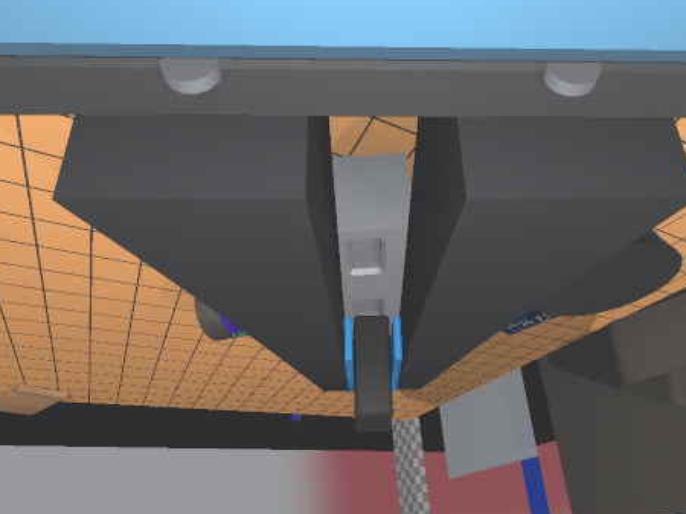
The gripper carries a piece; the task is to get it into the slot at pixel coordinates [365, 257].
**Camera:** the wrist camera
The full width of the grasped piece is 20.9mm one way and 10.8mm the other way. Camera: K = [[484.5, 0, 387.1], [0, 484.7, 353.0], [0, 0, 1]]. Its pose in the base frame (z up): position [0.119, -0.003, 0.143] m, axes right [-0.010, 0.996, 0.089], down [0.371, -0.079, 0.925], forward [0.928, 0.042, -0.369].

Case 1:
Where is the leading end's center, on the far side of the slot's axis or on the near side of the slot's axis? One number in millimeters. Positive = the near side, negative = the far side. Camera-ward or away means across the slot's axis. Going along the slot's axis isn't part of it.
25
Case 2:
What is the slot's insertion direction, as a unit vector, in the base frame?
[0.00, 0.00, -1.00]
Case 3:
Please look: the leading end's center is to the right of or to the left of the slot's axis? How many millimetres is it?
0 mm
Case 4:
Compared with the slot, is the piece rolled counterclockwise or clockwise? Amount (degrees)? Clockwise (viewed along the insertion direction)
2° clockwise
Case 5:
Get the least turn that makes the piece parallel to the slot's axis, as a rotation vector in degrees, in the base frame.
[-3, 0, 0]
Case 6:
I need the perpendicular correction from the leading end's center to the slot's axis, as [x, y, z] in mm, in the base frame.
[25.0, 0.7, 0.0]
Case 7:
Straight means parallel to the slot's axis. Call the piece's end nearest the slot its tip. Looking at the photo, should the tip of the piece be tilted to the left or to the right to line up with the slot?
To the left.
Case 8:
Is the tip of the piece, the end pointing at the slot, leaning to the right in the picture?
Yes
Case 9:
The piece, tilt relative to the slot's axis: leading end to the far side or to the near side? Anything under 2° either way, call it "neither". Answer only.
neither
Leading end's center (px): (371, 328)
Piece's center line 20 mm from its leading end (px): (372, 388)
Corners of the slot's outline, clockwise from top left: (349, 242), (380, 240), (380, 271), (352, 273)
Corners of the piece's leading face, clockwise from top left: (356, 315), (386, 315), (384, 340), (357, 340)
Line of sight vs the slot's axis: 57°
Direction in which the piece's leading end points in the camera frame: [-0.04, -0.93, 0.37]
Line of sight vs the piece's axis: 65°
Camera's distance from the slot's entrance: 19.8 cm
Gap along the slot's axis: 43 mm
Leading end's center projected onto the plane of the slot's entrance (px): (361, 218)
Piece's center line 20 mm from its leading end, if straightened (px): (376, 388)
